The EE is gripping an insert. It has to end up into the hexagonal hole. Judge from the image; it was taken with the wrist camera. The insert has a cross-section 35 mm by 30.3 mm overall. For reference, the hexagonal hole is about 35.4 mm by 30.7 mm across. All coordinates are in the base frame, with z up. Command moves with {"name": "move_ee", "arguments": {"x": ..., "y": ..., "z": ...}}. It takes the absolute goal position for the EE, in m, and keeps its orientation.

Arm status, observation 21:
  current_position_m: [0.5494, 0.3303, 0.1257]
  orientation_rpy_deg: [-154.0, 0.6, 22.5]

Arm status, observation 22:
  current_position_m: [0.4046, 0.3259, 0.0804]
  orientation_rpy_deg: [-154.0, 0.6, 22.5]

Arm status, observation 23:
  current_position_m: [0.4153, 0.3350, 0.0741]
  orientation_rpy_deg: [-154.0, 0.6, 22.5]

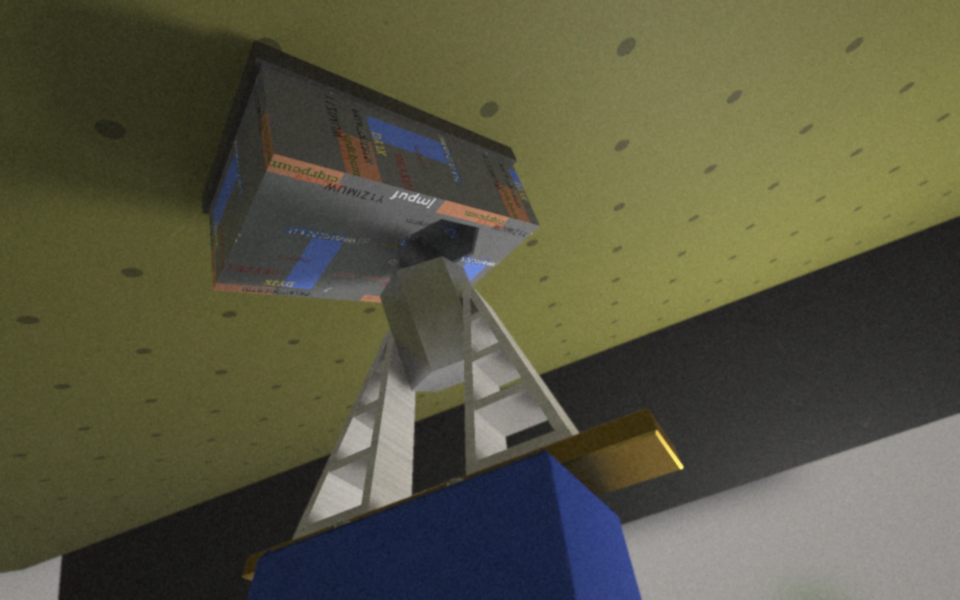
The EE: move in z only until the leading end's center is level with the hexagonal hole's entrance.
{"name": "move_ee", "arguments": {"x": 0.4153, "y": 0.3350, "z": 0.0625}}

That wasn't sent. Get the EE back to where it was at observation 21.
{"name": "move_ee", "arguments": {"x": 0.5494, "y": 0.3303, "z": 0.1257}}

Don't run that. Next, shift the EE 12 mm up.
{"name": "move_ee", "arguments": {"x": 0.4153, "y": 0.3350, "z": 0.0861}}
